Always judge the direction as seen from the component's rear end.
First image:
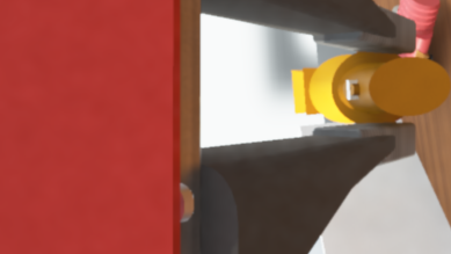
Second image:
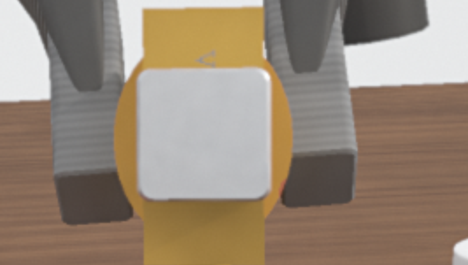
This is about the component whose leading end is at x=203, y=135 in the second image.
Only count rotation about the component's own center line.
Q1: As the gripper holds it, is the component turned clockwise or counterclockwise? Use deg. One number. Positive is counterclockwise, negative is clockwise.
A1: 4
